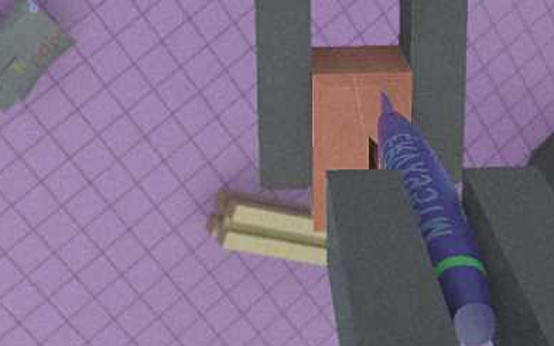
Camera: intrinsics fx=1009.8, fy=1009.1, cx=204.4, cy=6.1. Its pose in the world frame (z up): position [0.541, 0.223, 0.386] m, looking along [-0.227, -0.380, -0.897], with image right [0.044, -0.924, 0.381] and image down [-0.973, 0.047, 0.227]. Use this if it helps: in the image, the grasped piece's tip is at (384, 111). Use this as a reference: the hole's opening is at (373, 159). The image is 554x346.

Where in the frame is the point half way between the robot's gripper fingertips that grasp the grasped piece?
(427, 209)
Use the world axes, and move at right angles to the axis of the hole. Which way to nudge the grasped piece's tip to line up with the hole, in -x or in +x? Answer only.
-x
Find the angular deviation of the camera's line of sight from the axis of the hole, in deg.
26°
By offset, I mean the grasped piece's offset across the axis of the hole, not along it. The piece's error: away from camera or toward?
Toward the camera.
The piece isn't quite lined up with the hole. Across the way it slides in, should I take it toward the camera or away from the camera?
away
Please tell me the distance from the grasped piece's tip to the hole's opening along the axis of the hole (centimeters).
0.25 cm
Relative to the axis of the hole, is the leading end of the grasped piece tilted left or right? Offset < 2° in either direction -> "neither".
neither
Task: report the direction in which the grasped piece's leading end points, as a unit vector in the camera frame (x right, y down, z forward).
[0.02, -0.27, 0.96]
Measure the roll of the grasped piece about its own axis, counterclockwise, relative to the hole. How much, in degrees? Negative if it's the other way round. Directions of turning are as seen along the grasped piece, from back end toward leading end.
0
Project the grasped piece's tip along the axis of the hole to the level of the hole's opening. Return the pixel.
(382, 105)
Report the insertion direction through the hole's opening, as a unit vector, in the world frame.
[0.05, -0.41, -0.91]
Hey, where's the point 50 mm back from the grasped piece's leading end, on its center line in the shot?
(453, 274)
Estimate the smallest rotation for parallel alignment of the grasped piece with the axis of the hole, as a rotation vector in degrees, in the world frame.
[-1, 0, 0]
